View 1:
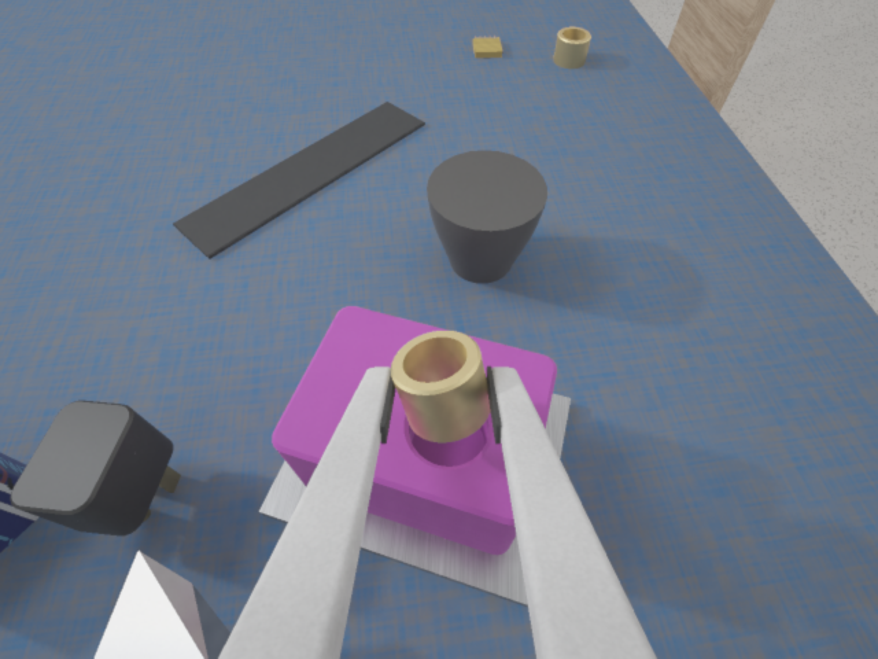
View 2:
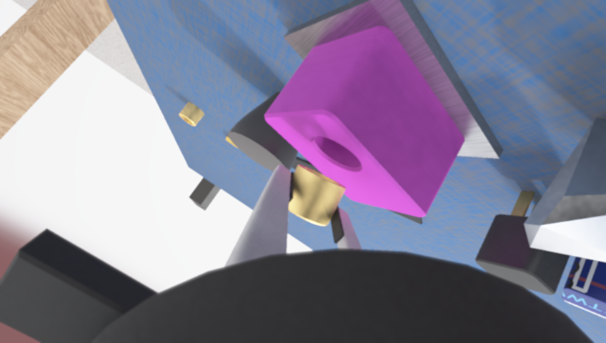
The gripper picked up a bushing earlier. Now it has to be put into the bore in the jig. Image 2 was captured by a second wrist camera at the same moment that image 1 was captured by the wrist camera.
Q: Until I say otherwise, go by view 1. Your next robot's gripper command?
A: Tilt the bushing's tail end 12 degrees right and 17 degrees to the near side, pivoting on its leading end. Then guide it straight in.

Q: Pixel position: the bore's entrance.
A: (448, 424)

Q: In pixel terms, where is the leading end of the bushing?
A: (449, 407)

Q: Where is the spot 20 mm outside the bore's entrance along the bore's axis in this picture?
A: (449, 391)

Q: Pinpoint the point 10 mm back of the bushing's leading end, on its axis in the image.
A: (441, 380)

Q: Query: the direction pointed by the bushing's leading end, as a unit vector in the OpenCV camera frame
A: [0.20, 0.78, 0.60]

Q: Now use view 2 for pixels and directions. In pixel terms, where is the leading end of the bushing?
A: (322, 176)

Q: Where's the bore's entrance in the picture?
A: (335, 154)

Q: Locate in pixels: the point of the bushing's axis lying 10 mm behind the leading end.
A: (311, 198)

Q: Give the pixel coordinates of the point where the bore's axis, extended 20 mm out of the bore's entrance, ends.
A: (310, 194)

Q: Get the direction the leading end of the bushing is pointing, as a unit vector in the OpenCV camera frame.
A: [0.44, -0.90, -0.08]

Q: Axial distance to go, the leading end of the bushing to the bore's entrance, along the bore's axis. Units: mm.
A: 11.0 mm

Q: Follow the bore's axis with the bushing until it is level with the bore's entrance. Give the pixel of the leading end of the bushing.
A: (335, 154)

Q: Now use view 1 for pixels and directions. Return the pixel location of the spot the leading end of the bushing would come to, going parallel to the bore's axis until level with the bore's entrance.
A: (448, 424)

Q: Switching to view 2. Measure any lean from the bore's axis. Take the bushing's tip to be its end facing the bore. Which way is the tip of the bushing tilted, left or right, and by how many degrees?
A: Left, 6 degrees

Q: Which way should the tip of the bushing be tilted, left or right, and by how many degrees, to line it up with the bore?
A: Right, 6 degrees
